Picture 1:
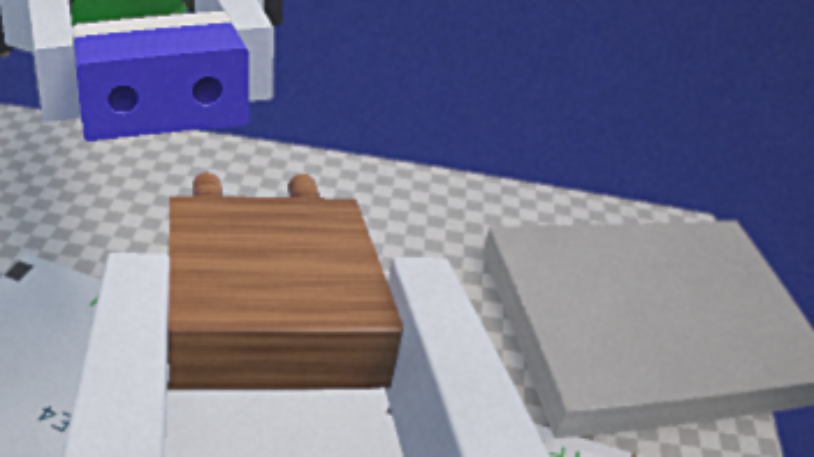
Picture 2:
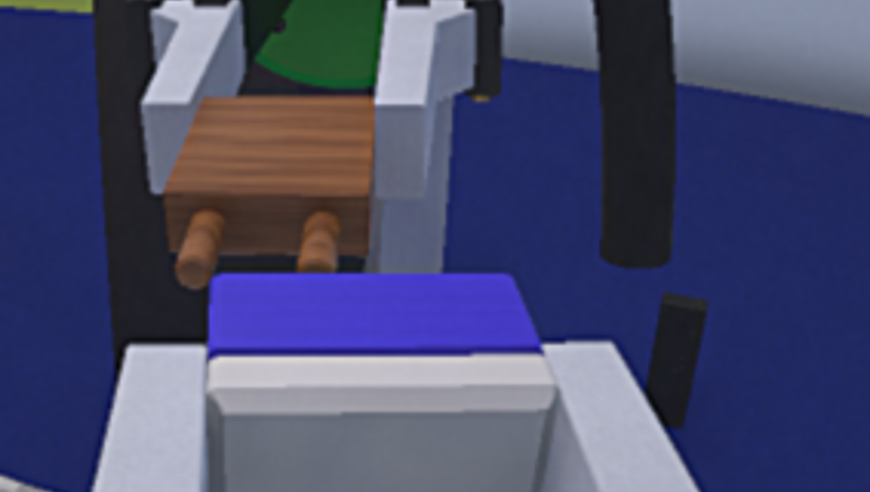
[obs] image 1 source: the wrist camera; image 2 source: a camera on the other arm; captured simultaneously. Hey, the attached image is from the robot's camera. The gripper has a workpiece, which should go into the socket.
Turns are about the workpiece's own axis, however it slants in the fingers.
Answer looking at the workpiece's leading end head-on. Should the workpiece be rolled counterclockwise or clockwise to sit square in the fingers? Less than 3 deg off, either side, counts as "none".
none
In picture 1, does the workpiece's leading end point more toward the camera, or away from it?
Away
